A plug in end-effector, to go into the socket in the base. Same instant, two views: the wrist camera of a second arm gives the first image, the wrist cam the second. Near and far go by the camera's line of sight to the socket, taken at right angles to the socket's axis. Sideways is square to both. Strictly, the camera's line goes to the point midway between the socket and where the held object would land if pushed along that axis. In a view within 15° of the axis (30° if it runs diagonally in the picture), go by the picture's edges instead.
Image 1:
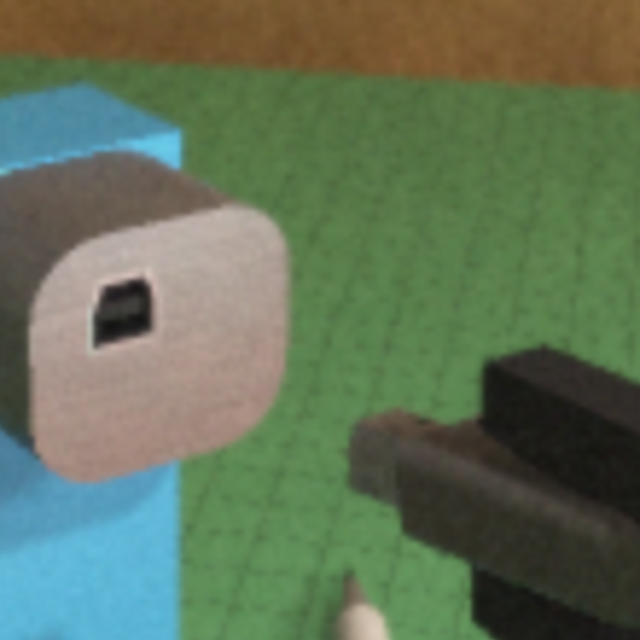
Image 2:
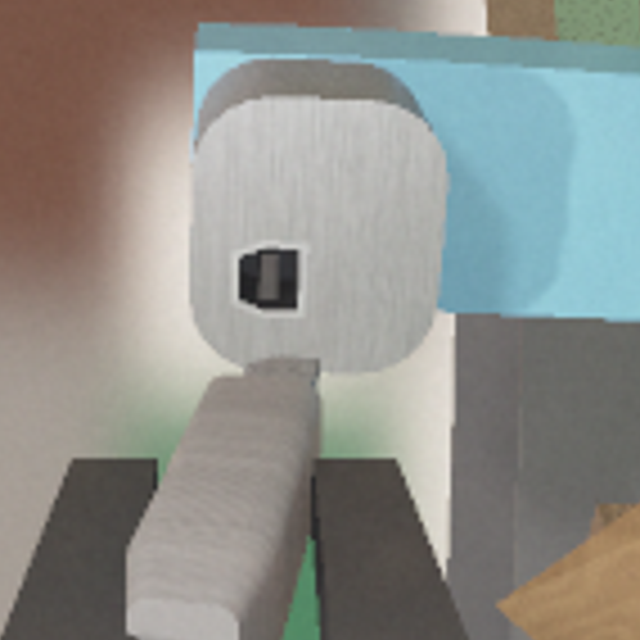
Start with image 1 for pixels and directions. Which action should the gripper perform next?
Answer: Swing the plug's rear end 8 degrees toward the bottom of the picture and 7 degrees away from the viewer, pivoting on its tip. Move the plug 2 mm toward the bottom of the picture and 3 mm toward the viewer. Then guide it straight in.
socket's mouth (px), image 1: [124, 310]
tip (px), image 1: [377, 446]
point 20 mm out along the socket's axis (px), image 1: [217, 371]
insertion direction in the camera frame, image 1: [-0.47, -0.37, 0.80]
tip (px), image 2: [282, 392]
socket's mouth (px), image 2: [269, 279]
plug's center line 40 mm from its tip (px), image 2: [204, 608]
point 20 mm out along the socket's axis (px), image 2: [273, 337]
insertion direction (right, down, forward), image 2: [0.00, -0.44, 0.90]
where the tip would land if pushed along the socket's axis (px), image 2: [271, 250]
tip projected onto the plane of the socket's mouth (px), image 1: [152, 305]
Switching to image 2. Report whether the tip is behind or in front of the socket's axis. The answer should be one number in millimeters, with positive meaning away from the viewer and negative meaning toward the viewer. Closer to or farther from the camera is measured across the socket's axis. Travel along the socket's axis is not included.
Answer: -4
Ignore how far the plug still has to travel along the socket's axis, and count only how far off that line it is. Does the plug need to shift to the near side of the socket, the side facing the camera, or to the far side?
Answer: far
